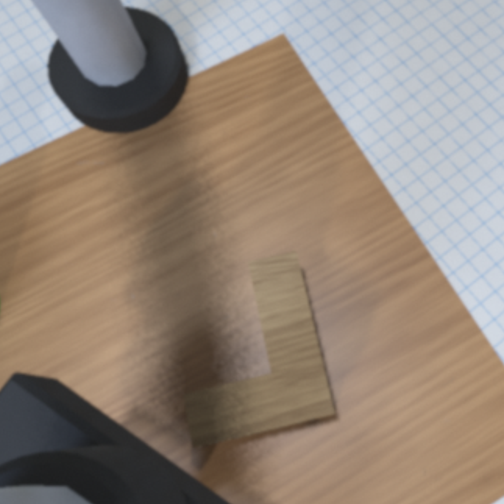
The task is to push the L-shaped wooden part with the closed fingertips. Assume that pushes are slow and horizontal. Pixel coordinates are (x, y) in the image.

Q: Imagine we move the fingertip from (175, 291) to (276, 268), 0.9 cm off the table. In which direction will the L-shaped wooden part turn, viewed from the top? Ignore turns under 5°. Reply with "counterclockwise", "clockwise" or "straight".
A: clockwise

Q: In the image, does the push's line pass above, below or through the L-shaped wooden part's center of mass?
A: Above it

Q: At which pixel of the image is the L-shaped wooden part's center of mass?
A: (273, 362)
